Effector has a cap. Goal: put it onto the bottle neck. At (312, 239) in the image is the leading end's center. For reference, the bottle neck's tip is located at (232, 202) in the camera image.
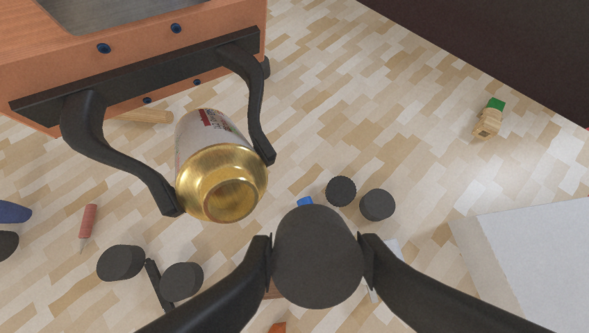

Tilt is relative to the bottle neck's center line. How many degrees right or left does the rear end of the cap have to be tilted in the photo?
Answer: 16° right.
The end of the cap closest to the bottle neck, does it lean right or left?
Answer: It leans right.
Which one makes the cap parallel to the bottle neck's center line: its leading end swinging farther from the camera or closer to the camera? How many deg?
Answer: Closer, 31°
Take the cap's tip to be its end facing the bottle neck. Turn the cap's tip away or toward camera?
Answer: toward
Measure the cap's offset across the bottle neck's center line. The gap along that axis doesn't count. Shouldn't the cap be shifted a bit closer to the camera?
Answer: Yes
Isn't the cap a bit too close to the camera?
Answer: No
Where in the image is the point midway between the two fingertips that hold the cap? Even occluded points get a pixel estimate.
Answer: (314, 247)
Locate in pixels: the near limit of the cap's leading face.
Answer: (300, 205)
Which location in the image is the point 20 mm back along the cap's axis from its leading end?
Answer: (317, 265)
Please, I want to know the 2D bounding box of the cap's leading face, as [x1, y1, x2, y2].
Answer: [275, 203, 348, 273]
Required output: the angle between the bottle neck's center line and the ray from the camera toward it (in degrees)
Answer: 38°
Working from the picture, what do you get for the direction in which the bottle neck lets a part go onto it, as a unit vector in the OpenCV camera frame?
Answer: [-0.45, -0.44, 0.78]
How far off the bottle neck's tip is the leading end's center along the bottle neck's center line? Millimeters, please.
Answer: 29.9 mm
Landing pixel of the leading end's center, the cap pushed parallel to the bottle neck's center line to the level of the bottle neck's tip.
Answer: (284, 200)
